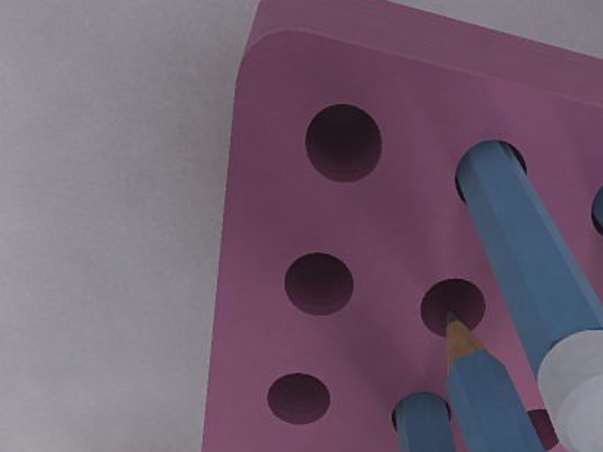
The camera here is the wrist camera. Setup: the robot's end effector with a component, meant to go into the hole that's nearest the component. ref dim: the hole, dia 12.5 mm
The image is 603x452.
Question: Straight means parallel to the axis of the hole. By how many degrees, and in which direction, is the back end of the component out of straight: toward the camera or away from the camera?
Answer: 5°, away from the camera
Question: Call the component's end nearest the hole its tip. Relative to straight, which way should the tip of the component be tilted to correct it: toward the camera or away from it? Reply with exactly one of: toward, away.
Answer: away
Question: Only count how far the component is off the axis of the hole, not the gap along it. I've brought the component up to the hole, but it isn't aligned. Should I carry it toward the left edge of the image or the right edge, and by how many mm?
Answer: The right edge, 1 mm
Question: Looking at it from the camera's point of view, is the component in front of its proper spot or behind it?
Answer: behind
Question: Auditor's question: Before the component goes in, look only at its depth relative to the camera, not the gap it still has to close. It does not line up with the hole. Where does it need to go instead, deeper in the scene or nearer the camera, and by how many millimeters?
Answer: Nearer the camera, 1 mm
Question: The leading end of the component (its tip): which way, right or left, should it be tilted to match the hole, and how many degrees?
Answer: Right, 4°
